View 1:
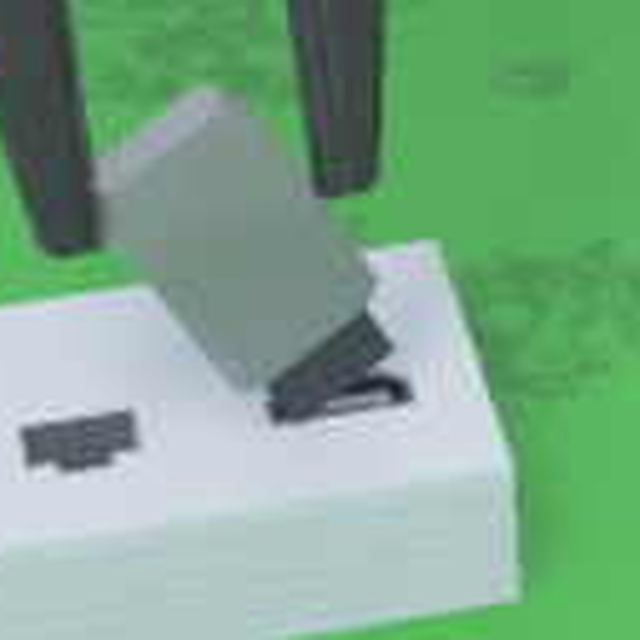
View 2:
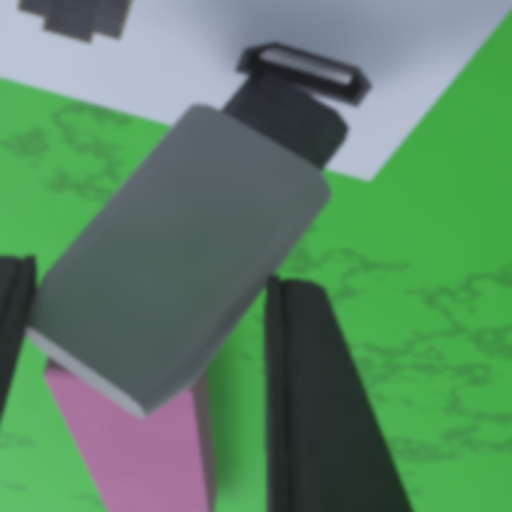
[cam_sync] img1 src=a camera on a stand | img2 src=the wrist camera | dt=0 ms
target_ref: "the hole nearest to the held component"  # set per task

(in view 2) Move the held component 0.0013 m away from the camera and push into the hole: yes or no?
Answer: No. That move goes the wrong way. Swing the held component's back end 27° right, pivoting on its tip. Roll it 13° clockwise, as seen from its back end. Move the held component 0.0013 m towards the camera. Then slide it straight in.
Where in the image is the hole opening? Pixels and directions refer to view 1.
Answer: [339, 396]
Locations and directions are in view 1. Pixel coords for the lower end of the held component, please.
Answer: [339, 379]
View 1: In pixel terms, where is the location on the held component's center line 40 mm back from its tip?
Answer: [168, 154]
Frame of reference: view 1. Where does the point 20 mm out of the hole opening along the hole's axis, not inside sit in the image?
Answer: [327, 245]
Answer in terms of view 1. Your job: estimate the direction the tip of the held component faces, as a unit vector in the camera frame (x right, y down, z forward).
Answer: [0.42, 0.69, 0.58]
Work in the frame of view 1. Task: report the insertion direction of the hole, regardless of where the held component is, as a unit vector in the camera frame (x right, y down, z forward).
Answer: [0.04, 0.91, 0.42]
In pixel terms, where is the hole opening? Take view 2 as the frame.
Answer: [306, 72]
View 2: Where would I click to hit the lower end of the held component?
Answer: [300, 100]
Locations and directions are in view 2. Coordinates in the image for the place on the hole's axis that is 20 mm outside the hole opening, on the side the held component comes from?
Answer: [291, 210]
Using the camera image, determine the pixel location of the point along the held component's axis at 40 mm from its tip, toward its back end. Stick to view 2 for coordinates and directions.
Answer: [99, 351]
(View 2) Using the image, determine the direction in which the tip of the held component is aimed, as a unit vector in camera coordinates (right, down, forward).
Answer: [0.58, -0.73, 0.37]
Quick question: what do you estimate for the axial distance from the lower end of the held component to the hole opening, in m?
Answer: 0.0033 m
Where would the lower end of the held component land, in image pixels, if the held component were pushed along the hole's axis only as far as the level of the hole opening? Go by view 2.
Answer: [303, 79]
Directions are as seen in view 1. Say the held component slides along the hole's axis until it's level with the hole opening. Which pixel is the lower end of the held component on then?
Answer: [341, 403]
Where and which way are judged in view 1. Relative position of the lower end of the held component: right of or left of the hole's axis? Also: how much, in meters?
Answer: Right, 0.0002 m
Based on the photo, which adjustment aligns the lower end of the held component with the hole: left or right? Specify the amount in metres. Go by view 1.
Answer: Left, 0.0002 m
